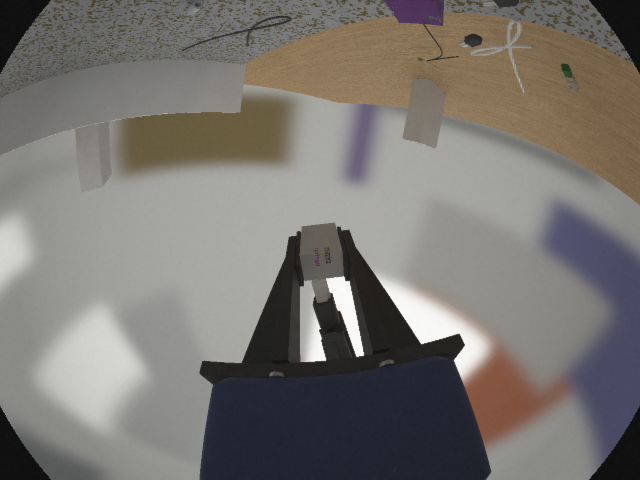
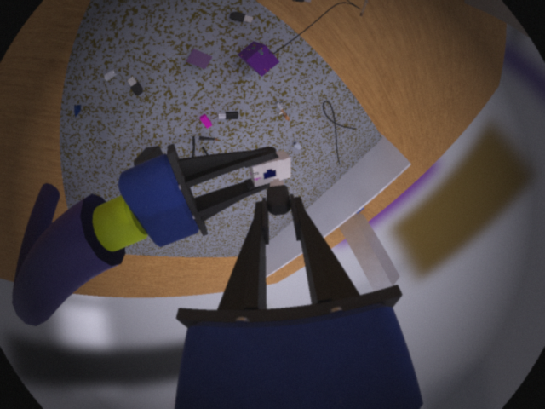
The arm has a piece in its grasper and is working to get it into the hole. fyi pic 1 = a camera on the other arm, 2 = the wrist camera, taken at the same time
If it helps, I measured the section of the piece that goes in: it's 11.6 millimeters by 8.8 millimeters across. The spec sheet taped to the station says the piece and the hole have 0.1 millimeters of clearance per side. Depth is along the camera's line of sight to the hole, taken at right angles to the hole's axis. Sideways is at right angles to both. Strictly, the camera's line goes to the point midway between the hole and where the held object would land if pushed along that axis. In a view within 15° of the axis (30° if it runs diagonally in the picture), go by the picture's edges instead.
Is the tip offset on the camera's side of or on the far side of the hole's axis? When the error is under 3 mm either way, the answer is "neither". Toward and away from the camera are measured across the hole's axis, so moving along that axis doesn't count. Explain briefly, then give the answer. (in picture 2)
Picture 2: tip at (276, 184), hole at (269, 174)
Picture 1: tip at (316, 278), hole at (320, 264)
Let g be the gap along the axis, d the offset away from picture 2's camera, and s the offset to the right in picture 2
s ≈ 0.5 mm
In picture 2 it looks 10.4 mm out along the axis: 0.6 g + 0.8 d = 10.4
In picture 1 it looks 8.7 mm out along the axis: 0.83 g - 0.23 d - 0.51 s = 8.7
Solving: g = 11.9 mm, d = 4.1 mm
Answer: Far side

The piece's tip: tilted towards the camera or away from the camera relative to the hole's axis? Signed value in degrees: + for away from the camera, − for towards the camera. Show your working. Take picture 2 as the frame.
Tip at (276, 184)
30 mm back along its center line: (278, 202)
If it were straight, that would be at (290, 205)
The difference has a component of 7.0 px towards the camera
At about 0.91 px/mm, that's 7.0 / 0.91 = 7.7 mm
Its rear end leans asin(7.7 / 30) = 15° that way, so its tip points away from the camera
Answer: 15

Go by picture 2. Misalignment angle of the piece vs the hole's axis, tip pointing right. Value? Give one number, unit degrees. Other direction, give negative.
12
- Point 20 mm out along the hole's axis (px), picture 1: (323, 289)
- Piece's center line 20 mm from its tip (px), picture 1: (324, 304)
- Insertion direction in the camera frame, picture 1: [-0.11, -0.88, -0.47]
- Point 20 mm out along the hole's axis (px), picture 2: (277, 186)
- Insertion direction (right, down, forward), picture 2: [-0.34, -0.62, 0.71]
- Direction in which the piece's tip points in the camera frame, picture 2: [-0.03, -0.55, 0.83]
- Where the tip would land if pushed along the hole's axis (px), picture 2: (272, 177)
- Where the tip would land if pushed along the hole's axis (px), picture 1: (314, 263)
